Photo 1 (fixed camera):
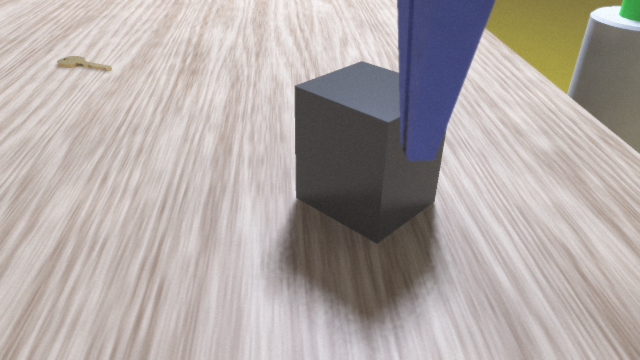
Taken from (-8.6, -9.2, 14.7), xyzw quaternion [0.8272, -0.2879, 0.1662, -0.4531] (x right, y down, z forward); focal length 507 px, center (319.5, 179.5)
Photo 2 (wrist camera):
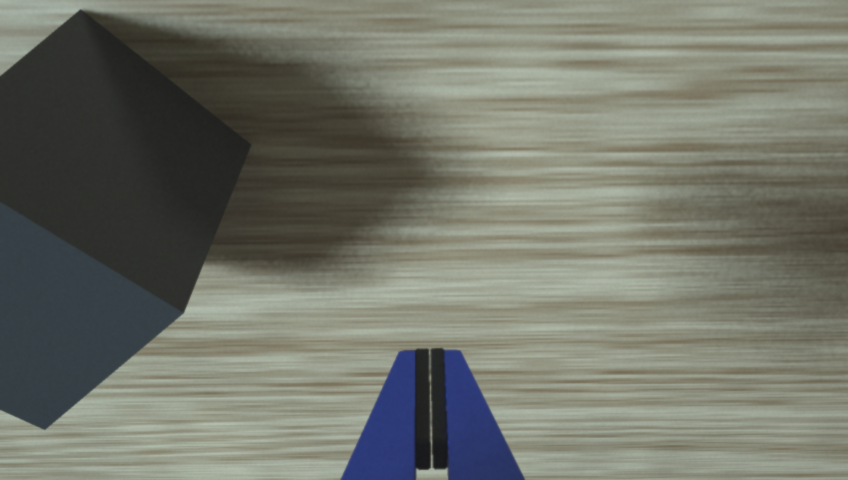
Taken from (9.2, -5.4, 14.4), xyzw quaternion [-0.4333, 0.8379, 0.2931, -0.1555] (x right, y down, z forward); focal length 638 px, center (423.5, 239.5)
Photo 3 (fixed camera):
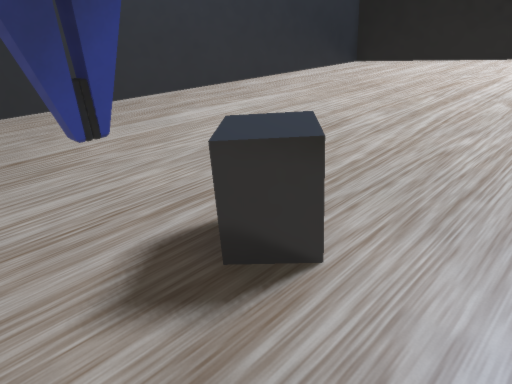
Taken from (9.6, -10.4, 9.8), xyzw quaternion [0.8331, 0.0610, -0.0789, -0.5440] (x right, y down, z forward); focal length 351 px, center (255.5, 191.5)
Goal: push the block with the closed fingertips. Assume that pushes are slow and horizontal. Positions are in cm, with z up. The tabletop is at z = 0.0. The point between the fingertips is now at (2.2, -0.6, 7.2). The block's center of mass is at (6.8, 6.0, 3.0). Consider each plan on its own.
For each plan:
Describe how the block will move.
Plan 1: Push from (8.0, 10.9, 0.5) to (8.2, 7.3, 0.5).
It slides, and turns clockwise by about 25° (seen from above).
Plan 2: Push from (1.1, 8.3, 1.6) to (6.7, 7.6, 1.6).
It slides, and turns clockwise by about 35° (seen from above).
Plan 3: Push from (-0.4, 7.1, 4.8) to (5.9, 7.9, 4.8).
It slides, and turns clockwise by about 30° (seen from above).
